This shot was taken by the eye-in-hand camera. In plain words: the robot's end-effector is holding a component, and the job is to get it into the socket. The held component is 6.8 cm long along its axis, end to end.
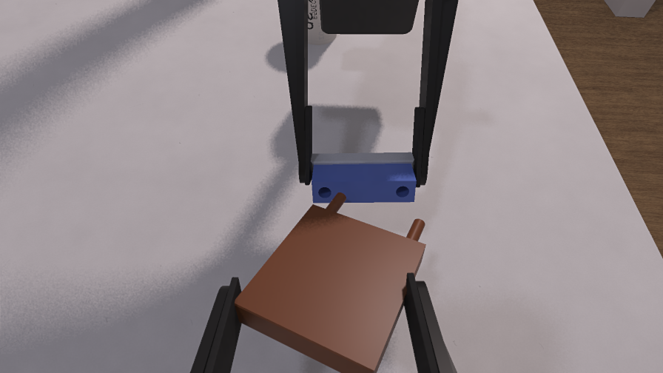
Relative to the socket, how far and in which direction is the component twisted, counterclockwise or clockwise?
It's twisted 5° clockwise.

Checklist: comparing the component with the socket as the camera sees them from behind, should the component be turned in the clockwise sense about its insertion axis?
No

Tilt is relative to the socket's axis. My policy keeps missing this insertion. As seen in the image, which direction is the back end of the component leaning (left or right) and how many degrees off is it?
Left, 25 degrees

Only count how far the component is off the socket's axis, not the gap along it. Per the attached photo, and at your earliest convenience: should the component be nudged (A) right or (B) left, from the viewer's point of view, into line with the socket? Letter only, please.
B

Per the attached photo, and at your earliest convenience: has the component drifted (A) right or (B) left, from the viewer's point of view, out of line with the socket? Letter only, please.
A

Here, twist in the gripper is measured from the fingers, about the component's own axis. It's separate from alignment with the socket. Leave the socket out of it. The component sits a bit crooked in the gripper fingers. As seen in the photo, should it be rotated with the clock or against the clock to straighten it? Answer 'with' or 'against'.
against

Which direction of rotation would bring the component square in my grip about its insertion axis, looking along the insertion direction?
Counterclockwise

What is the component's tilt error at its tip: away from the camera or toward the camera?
The tip is off by 2° toward the camera.

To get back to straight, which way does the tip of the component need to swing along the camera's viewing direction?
Away from the camera

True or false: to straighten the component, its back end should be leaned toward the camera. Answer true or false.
true
